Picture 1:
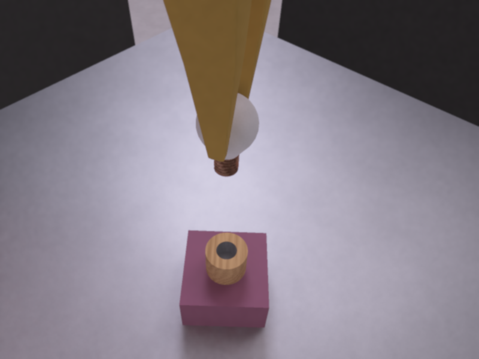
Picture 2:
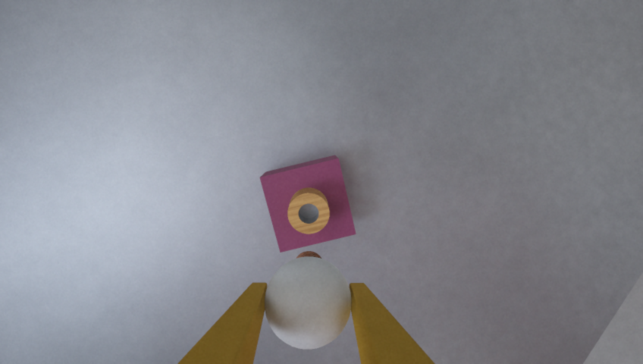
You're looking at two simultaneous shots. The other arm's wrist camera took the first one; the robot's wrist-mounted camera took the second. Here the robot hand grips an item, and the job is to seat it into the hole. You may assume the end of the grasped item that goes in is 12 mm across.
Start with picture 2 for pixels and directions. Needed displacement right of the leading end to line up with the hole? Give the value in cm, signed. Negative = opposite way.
-0.05
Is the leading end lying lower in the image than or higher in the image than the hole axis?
lower
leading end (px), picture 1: (226, 168)
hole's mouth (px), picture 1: (226, 250)
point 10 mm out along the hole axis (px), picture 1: (226, 241)
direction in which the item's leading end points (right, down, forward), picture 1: [-0.04, 0.67, 0.74]
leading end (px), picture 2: (308, 264)
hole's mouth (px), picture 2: (308, 213)
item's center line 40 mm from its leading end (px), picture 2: (307, 324)
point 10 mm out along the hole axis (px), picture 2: (308, 218)
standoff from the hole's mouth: 7.33 cm
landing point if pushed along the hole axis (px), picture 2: (309, 216)
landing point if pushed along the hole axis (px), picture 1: (223, 250)
